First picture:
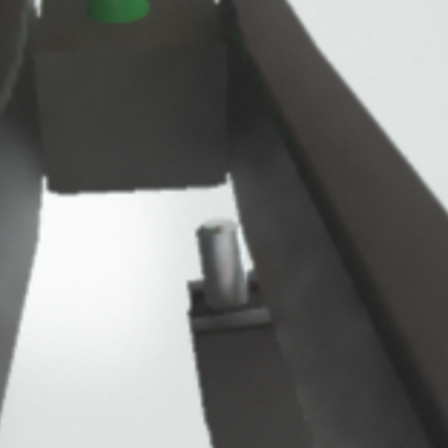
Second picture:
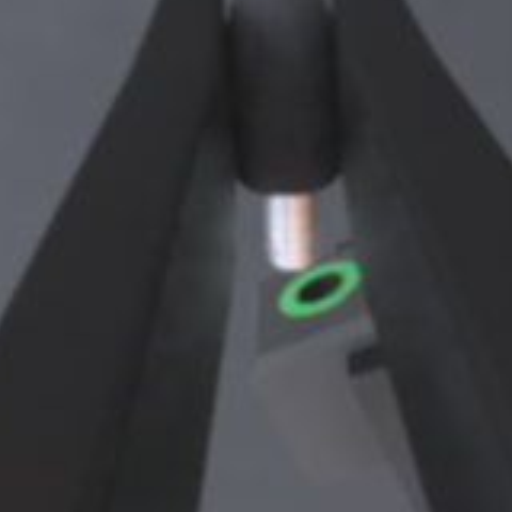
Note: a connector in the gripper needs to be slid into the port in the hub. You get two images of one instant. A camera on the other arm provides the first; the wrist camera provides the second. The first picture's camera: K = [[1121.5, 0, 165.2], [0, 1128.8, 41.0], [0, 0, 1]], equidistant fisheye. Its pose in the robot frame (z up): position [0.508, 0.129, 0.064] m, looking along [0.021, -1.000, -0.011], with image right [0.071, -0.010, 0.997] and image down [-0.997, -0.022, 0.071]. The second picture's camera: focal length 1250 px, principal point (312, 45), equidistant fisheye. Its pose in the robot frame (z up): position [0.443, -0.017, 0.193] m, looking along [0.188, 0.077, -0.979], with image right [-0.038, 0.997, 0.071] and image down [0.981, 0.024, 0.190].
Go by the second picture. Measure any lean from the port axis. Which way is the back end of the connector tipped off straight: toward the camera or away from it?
The back end is tipped toward the camera.
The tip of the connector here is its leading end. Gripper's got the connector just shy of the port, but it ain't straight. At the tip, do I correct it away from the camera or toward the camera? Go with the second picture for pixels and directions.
Toward
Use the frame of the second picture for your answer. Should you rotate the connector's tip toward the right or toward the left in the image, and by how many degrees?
Toward the right, 19°
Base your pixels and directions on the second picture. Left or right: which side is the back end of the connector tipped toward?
Right
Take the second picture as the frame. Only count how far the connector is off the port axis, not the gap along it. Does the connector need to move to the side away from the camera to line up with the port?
Yes
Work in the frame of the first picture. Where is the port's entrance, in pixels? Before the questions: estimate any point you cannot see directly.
(125, 154)
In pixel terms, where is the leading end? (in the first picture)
(216, 222)
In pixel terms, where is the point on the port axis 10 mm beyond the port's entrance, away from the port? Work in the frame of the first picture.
(129, 224)
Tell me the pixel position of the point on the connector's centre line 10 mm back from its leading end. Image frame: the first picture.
(227, 298)
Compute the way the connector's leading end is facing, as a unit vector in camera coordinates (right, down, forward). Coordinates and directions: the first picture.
[-0.15, -0.99, -0.08]
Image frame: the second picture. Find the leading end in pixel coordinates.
(294, 260)
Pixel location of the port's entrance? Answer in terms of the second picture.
(319, 288)
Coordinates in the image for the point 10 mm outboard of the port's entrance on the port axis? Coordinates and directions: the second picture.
(283, 218)
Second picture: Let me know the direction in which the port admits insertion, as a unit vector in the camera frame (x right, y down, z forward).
[0.41, 0.87, 0.29]
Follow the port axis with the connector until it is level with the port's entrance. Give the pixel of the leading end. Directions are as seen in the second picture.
(331, 332)
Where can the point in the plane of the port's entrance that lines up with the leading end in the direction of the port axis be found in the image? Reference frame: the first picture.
(215, 154)
